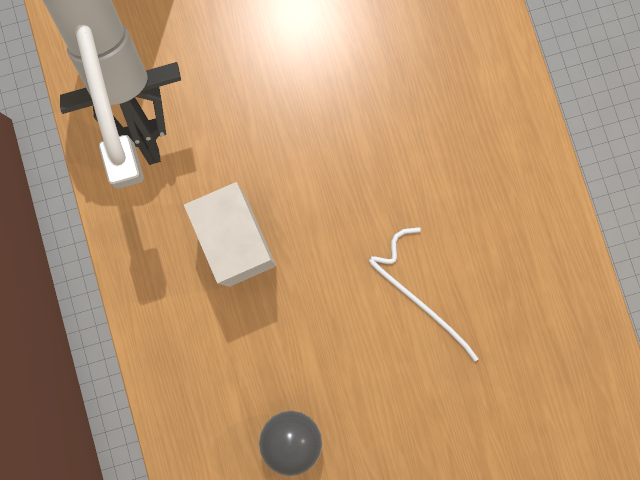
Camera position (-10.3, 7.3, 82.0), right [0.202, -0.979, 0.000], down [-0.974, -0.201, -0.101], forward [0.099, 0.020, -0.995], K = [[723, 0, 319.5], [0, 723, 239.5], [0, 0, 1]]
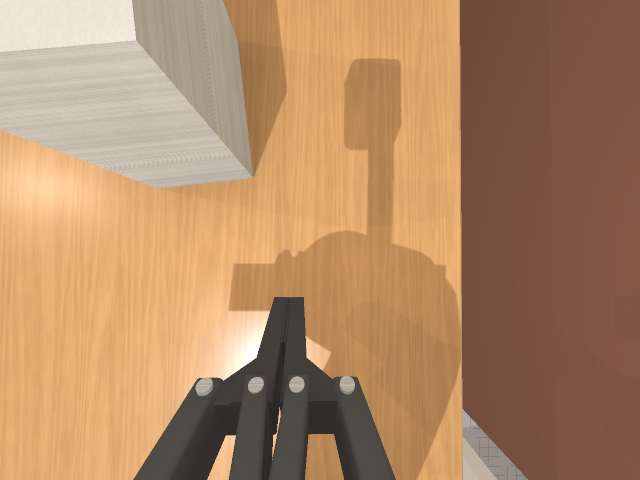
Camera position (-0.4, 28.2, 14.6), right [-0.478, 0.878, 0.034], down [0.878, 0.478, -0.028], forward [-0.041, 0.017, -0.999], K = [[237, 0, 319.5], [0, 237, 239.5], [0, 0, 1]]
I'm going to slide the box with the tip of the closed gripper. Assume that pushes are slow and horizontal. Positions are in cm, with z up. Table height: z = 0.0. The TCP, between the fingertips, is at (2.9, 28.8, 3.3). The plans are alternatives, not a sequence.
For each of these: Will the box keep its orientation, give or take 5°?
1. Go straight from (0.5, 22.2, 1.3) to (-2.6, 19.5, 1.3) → Yes.
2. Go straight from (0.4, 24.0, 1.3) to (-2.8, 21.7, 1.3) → No.
